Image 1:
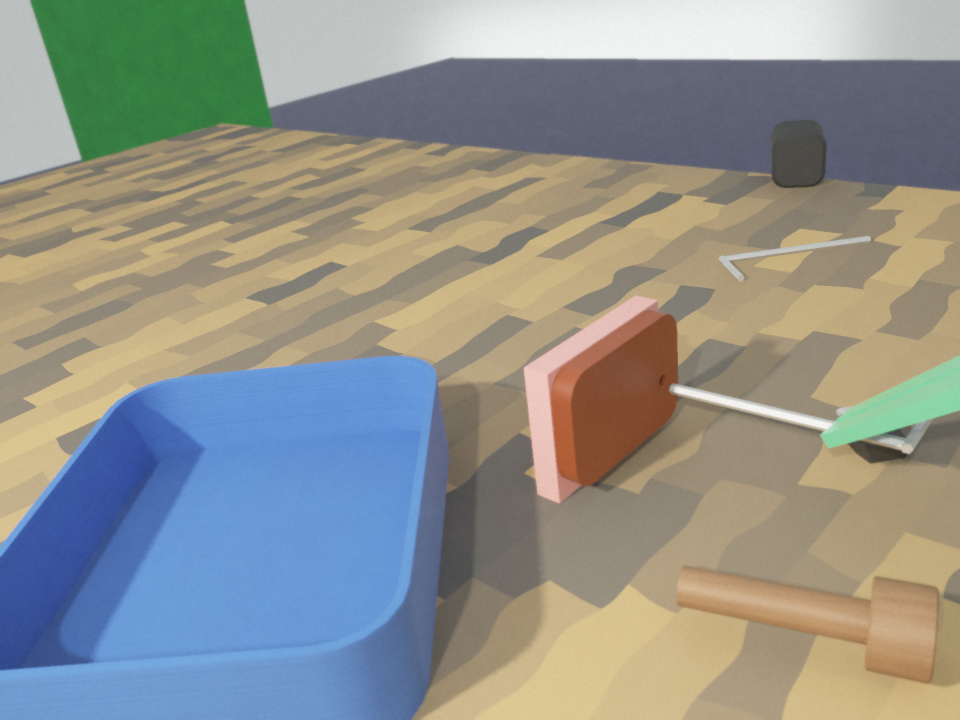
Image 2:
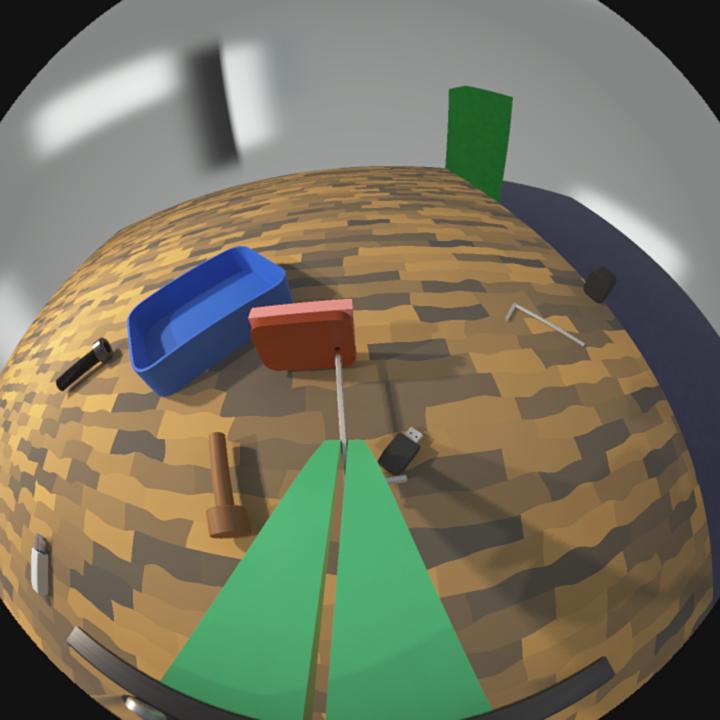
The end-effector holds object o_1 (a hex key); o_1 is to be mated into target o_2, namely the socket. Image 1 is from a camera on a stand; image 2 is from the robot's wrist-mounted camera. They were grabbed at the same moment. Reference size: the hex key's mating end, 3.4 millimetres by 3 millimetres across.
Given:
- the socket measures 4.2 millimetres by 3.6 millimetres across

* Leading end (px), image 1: (671, 388)
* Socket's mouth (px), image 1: (662, 380)
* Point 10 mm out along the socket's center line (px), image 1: (690, 387)
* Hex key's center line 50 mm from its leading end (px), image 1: (828, 426)
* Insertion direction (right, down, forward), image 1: [-0.74, -0.22, 0.64]
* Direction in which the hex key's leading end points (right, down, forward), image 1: [-0.78, -0.20, 0.60]
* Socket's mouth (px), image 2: (337, 349)
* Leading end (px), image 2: (338, 356)
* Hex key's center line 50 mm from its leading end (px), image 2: (343, 439)
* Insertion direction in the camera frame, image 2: [-0.04, -0.77, 0.63]
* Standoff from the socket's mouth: 3.1 mm
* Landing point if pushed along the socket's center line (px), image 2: (338, 351)
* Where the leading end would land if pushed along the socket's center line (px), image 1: (663, 386)

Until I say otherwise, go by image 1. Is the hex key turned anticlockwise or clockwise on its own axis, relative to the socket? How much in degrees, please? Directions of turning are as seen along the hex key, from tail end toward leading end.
Can't tell exactly from this view: probably between 14 degrees clockwise and 27 degrees anticlockwise. A closer look or another angle would help.

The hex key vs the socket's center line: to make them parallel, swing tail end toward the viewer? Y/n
Yes

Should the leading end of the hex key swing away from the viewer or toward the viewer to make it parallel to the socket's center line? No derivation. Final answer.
Away

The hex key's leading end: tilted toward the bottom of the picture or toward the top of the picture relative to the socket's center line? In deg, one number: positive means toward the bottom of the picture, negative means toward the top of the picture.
2
